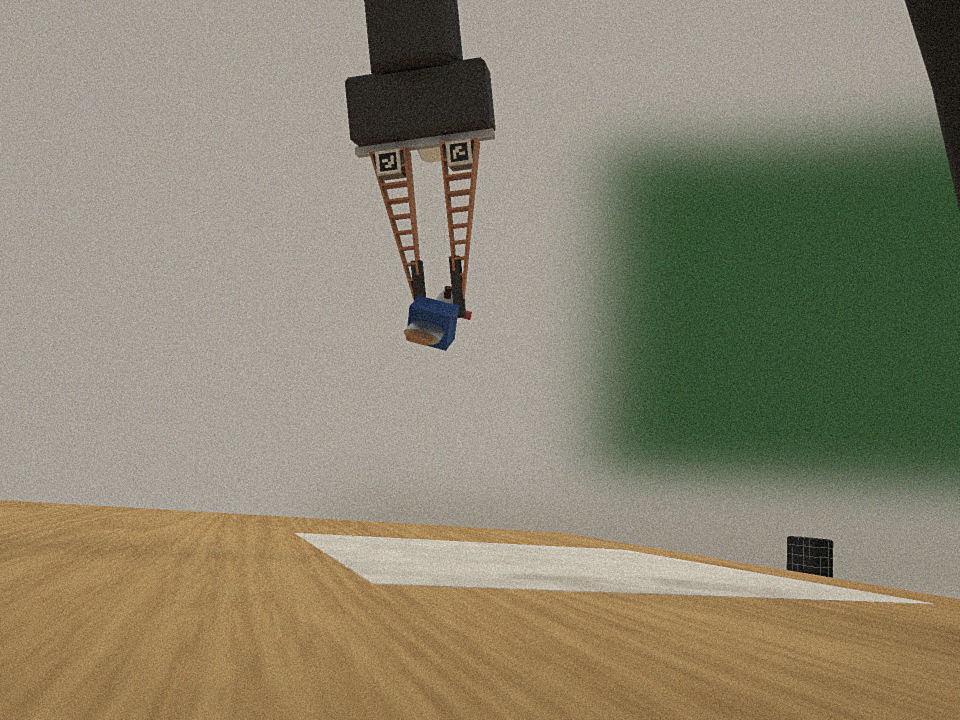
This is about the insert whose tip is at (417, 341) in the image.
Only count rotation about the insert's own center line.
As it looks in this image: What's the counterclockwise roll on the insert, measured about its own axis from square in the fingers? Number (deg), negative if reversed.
-17.0
